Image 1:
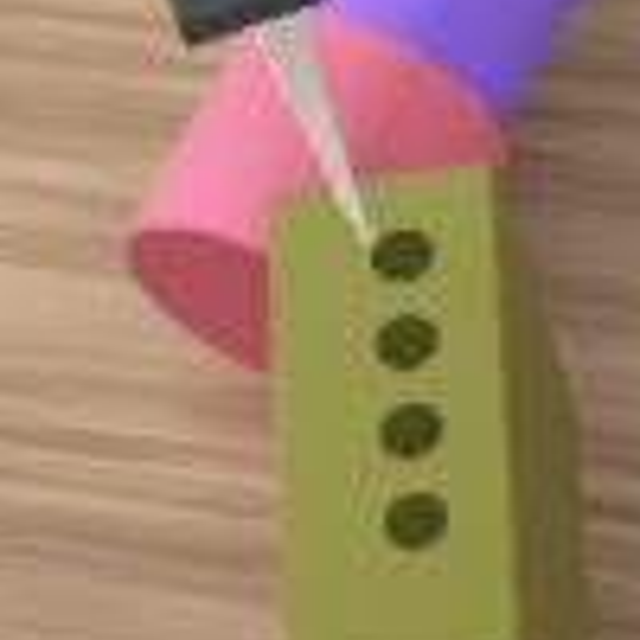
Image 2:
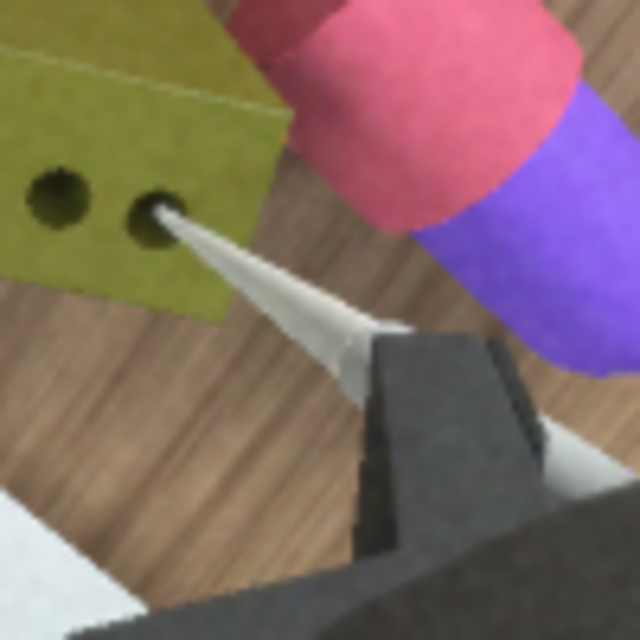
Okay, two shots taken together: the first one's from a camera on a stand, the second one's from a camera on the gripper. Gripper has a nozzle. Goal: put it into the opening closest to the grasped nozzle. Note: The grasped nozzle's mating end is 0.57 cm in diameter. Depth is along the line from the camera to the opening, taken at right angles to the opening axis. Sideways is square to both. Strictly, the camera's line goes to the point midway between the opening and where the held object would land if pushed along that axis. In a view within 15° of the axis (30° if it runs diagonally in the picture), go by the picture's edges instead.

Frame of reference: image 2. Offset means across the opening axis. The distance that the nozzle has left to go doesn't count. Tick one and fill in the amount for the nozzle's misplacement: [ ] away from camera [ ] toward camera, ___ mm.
Toward camera, 2.9 mm
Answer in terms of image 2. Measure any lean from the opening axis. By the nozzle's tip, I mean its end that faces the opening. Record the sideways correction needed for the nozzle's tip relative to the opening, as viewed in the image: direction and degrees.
Right, 15°
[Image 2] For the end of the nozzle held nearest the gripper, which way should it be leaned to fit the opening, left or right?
left
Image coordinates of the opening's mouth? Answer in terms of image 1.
(402, 255)
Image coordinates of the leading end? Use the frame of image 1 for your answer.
(367, 241)
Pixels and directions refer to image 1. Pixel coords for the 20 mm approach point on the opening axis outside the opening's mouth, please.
(366, 157)
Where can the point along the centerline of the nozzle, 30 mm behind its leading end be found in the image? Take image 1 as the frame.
(282, 38)
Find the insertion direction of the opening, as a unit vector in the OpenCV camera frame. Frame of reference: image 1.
[0.04, 0.51, 0.86]
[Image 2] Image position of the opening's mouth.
(157, 220)
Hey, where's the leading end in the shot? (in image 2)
(161, 213)
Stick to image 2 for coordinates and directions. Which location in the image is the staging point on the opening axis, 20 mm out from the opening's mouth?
(189, 292)
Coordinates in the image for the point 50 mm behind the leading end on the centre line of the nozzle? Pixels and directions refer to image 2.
(438, 405)
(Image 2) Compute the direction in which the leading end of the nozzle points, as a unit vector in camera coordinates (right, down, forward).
[-0.30, -0.35, 0.89]
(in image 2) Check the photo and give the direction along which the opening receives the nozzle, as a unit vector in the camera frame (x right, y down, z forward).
[-0.04, -0.40, 0.91]
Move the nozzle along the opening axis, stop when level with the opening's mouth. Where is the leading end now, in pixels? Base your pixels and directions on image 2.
(152, 194)
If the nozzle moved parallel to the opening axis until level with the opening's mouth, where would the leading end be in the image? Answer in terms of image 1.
(378, 269)
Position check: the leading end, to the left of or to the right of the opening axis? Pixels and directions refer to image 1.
left
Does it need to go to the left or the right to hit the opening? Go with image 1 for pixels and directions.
right
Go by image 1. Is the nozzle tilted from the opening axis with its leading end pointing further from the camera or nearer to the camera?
nearer
